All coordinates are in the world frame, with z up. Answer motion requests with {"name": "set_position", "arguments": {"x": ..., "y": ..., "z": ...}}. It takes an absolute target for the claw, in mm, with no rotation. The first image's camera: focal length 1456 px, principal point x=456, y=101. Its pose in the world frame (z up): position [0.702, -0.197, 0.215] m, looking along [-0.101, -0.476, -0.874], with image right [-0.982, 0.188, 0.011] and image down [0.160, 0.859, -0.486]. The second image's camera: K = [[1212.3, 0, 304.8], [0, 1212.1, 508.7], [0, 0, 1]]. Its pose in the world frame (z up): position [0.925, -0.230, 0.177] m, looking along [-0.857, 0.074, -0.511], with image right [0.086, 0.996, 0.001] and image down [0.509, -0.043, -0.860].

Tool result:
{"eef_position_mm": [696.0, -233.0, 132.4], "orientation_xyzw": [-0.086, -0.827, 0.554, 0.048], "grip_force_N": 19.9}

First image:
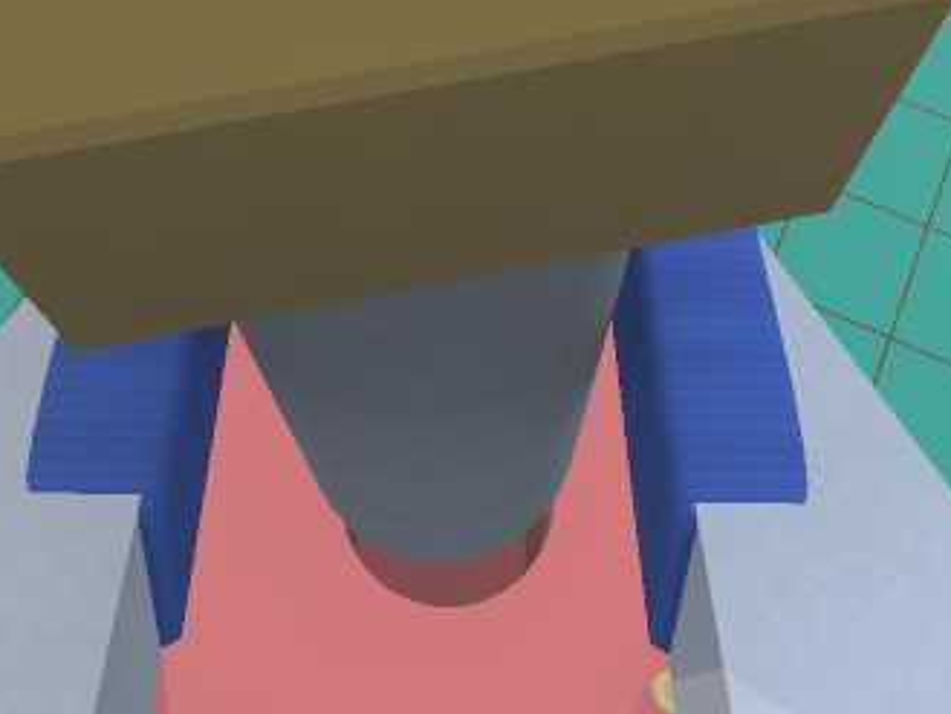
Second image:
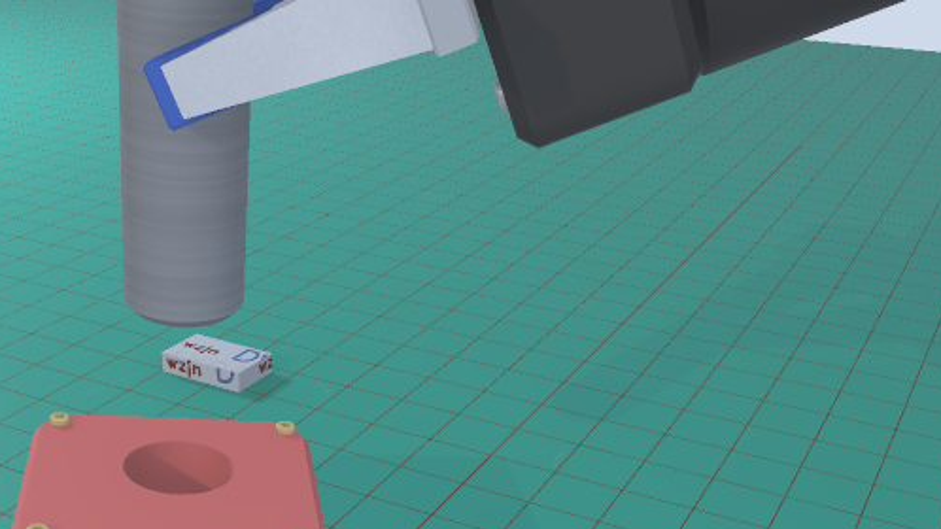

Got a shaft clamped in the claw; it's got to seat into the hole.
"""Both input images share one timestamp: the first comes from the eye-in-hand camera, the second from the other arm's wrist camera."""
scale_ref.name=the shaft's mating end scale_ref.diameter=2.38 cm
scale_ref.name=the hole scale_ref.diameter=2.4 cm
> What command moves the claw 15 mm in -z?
{"name": "set_position", "arguments": {"x": 696.0, "y": -233.0, "z": 117.4}}
